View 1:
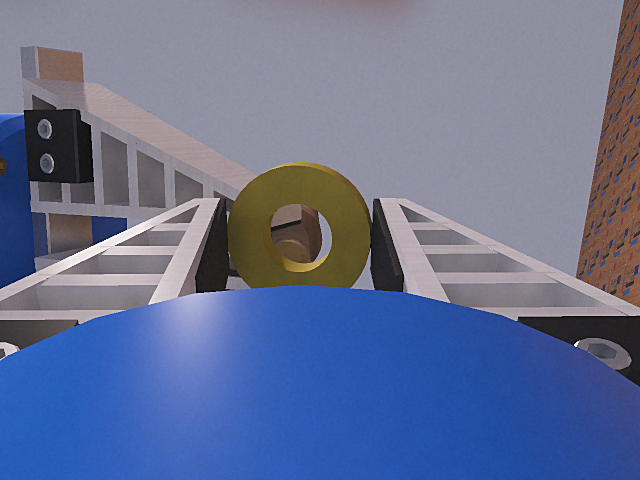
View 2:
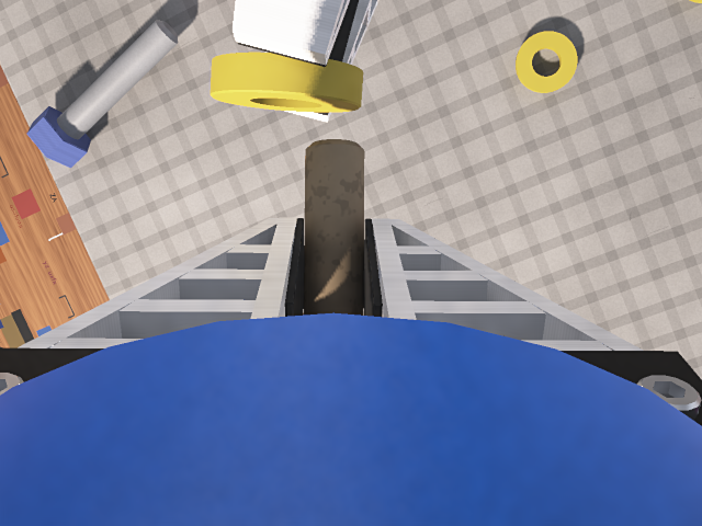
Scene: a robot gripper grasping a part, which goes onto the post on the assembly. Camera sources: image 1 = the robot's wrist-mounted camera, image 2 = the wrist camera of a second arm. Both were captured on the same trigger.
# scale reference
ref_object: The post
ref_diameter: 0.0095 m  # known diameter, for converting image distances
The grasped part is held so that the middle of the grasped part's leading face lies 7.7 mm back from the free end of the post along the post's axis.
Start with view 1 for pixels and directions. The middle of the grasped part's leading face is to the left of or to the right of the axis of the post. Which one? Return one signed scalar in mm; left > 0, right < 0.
-3
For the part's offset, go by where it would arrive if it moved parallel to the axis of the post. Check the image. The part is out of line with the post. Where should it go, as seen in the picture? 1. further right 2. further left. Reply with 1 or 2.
2
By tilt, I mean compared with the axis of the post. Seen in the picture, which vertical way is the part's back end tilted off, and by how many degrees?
Down, 3°
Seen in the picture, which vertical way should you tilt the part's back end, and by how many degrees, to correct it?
Up, 3°
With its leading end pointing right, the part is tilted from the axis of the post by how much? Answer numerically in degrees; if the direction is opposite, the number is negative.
10
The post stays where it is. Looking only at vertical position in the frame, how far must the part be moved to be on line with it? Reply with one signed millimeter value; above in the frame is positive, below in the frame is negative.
-8 mm
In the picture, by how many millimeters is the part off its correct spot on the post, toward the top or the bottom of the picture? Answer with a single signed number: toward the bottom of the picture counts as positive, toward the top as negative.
-8 mm
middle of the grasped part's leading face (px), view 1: (303, 231)
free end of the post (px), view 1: (286, 266)
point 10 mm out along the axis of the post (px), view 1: (285, 278)
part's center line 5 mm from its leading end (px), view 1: (298, 237)
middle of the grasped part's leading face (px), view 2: (286, 103)
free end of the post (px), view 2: (334, 144)
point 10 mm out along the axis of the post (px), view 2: (335, 83)
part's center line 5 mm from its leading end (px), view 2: (288, 72)
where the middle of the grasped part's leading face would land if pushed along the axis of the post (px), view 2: (285, 148)
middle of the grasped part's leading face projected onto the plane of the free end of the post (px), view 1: (302, 224)
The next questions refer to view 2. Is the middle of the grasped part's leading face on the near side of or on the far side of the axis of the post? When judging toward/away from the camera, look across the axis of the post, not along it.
far side
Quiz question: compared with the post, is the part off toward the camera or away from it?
Away from it
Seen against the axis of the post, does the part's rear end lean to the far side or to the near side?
near side
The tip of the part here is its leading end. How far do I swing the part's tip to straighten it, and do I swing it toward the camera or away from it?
10°, toward the camera
